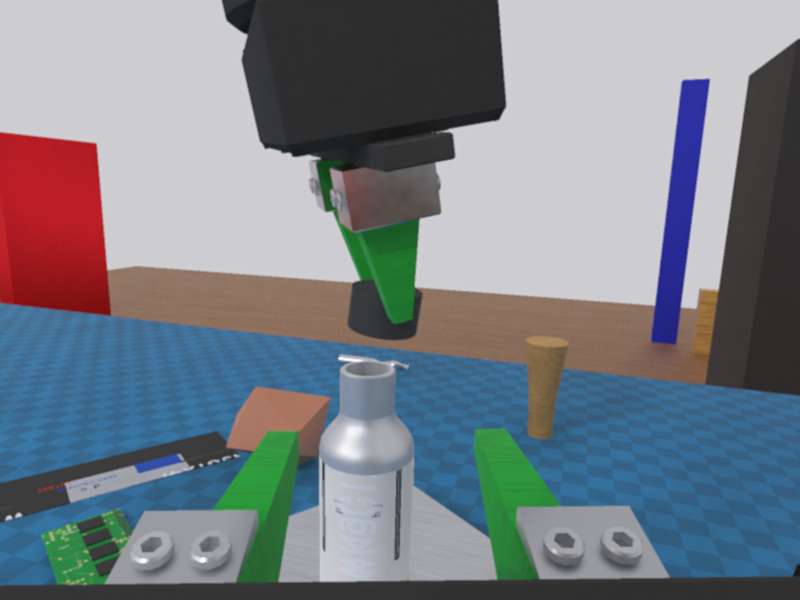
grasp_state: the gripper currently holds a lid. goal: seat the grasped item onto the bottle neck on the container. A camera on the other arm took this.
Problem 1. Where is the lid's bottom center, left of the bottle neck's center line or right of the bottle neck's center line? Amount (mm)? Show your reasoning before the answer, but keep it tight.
Bottom at (381, 328), bottle neck at (367, 368)
Gap along the axis ≈ 15.2 mm
Pushed straight on, it lands at (381, 369)
Its miss has a component of 13.2 px right
Scale that way ≈ 2.8 px/mm
Offset = 13.2 / 2.8 = 4.7 mm
So: right, 4.7 mm
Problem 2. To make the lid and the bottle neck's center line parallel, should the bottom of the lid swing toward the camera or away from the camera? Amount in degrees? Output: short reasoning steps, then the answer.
Bottom at (381, 328)
10 mm back along its center line: (385, 301)
If it were straight, that would be at (382, 300)
The difference has a component of 0.3 px toward the camera
At about 0.55 px/mm, that's 0.3 / 0.55 = 0.5 mm
Its back end leans asin(0.5 / 10) = 3° that way, so its bottom points away from the camera
So: toward, 3°
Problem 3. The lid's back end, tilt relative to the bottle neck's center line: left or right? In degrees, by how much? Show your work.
Bottom at (381, 328)
10 mm back along its center line: (385, 301)
If it were straight, that would be at (382, 300)
The difference has a component of 3.4 px right
At about 2.89 px/mm, that's 3.4 / 2.89 = 1.2 mm
Its back end leans asin(1.2 / 10) = 7° that way, so its bottom points left
So: right, 7°
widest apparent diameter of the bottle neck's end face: 55 px
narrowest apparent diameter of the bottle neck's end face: 17 px
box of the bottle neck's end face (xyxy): [340, 360, 395, 377]
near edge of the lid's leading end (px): (381, 339)
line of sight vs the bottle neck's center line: 72°
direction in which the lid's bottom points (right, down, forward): [-0.14, 0.96, 0.25]
